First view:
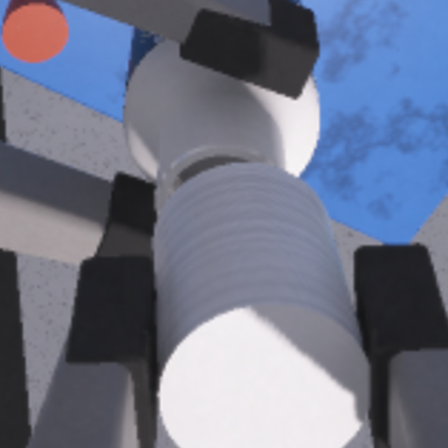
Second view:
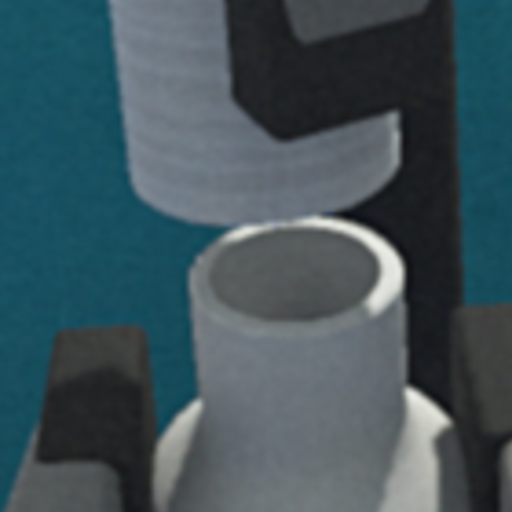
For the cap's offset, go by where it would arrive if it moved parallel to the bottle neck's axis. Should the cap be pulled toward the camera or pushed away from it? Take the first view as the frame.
pushed
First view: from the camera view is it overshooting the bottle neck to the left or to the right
to the right
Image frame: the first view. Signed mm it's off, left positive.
-3 mm
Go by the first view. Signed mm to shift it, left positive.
3 mm
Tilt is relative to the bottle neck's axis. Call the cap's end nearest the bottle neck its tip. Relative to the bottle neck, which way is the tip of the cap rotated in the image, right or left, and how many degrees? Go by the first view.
Left, 3.7 degrees
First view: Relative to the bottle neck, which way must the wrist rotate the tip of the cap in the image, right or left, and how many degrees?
Right, 3.7 degrees
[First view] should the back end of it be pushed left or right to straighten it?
left
